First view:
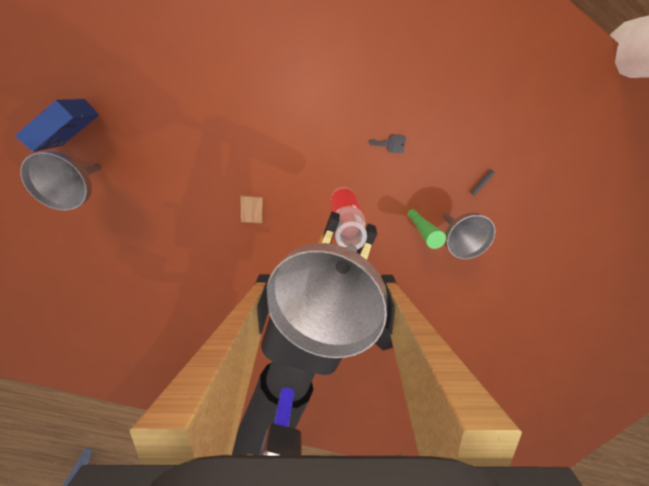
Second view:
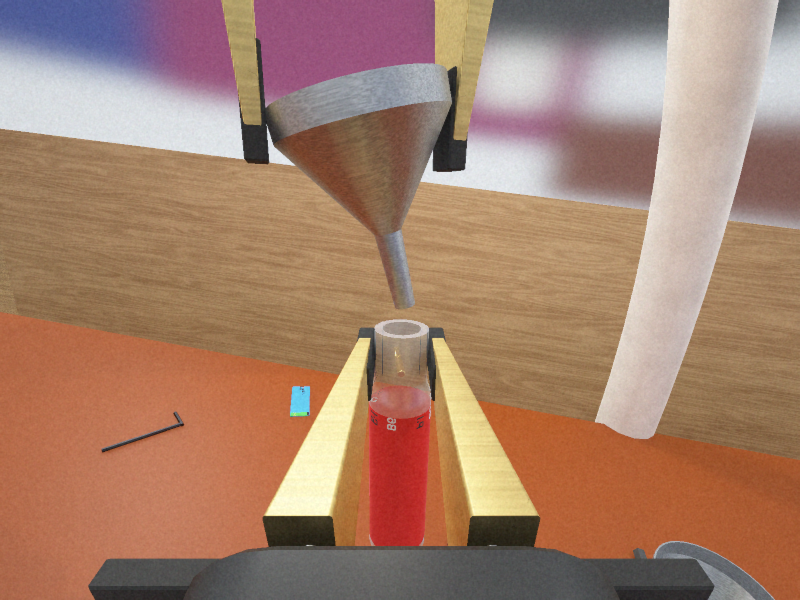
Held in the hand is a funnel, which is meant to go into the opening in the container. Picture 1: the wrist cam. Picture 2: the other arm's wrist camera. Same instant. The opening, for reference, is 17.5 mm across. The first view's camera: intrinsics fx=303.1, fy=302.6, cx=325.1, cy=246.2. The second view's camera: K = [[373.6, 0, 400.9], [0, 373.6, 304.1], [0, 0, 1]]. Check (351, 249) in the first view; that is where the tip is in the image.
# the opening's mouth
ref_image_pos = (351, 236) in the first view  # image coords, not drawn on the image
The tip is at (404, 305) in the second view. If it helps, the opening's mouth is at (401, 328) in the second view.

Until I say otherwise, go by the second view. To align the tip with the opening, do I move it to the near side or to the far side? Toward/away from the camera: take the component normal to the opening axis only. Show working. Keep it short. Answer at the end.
The second view: tip at (404, 305), opening at (401, 328)
The first view: tip at (351, 249), opening at (351, 236)
Let g be the gap along the axis, d the offset away from the second view's camera, and s the offset to the right in the second view
s ≈ 1.1 mm
In the second view it looks 9.8 mm out along the axis: 0.94 g + 0.34 d = 9.8
In the first view it looks 9.4 mm out along the axis: 0.36 g - 0.79 d + 0.5 s = 9.4
Solving: g = 12.4 mm, d = -5.5 mm
Answer: far side
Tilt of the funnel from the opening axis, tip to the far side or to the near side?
far side
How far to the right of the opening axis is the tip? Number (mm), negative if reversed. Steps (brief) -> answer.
Tip at (404, 305), opening at (401, 328)
Gap along the axis ≈ 12.5 mm
Pushed straight in, it lands at (404, 332)
Its miss has a component of 2.5 px right
Scale that way ≈ 2.27 px/mm
Offset = 2.5 / 2.27 = 1.1 mm
Answer: 1.1
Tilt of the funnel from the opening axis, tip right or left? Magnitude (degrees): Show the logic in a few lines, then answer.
Tip at (404, 305)
50 mm back along its center line: (376, 184)
If it were straight, that would be at (408, 180)
The difference has a component of 31.2 px left
At about 2.62 px/mm, that's 31.2 / 2.62 = 11.9 mm
Its back end leans asin(11.9 / 50) = 14° that way, so its tip points right
Answer: right, 14 degrees
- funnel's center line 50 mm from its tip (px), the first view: (336, 280)
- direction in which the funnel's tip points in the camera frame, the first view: [0.25, -0.37, 0.89]
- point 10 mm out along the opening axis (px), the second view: (402, 306)
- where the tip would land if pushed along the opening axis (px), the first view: (350, 243)
